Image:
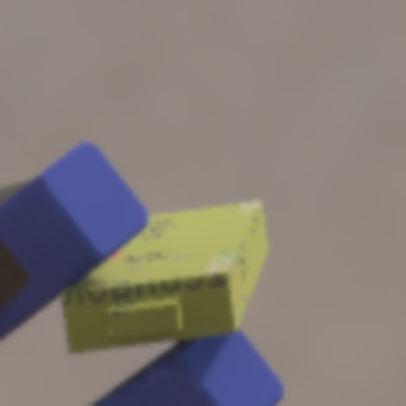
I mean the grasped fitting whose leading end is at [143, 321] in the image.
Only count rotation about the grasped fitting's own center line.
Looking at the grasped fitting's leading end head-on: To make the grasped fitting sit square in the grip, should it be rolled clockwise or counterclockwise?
Counterclockwise
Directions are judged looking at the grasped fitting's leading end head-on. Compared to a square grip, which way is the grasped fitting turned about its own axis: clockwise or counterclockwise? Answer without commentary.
Clockwise
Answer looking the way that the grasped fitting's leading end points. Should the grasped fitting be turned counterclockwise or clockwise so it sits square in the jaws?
Clockwise
